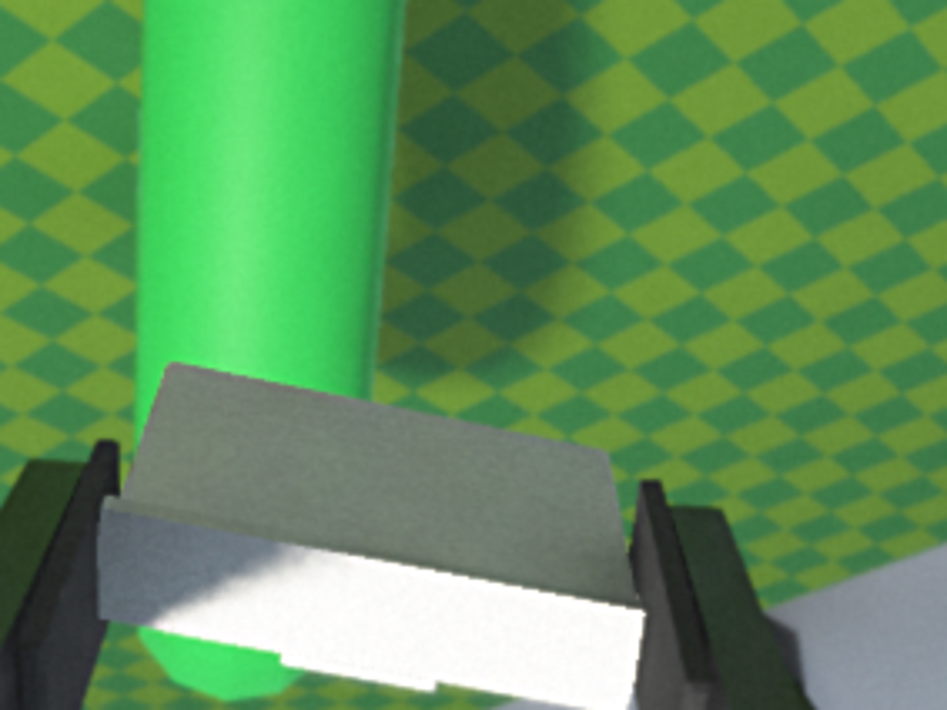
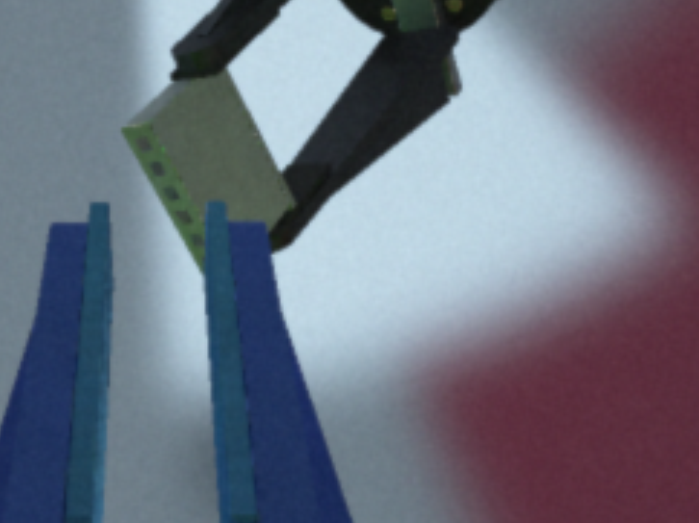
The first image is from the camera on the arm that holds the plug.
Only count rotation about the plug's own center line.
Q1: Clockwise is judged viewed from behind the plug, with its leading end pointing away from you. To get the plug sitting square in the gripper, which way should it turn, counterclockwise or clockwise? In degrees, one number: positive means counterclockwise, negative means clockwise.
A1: 8
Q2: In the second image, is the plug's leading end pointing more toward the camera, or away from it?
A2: Toward
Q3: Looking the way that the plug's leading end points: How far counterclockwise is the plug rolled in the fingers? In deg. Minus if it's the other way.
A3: -8
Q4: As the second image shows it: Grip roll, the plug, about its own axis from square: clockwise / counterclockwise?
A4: Counterclockwise
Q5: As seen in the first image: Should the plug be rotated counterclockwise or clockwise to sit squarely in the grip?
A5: Counterclockwise
